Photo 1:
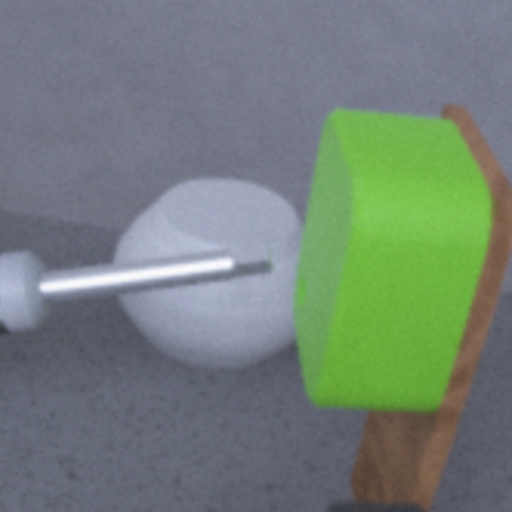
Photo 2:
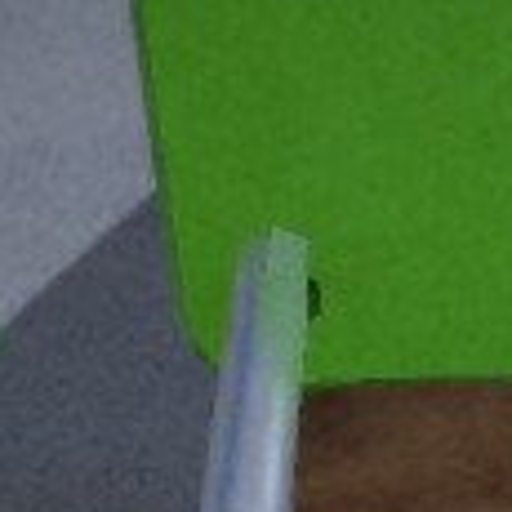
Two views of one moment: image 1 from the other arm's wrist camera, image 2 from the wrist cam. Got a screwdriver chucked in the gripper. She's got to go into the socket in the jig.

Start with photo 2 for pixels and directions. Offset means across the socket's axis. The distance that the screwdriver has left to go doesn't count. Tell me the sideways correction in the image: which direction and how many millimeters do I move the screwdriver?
Right, 2.9 mm

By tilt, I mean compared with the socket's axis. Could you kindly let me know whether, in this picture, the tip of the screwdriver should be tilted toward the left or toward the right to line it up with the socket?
The tip should be tilted toward the right.

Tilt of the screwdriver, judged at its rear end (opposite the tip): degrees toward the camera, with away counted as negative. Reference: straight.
-14°

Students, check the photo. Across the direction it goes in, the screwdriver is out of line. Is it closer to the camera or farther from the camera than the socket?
Closer
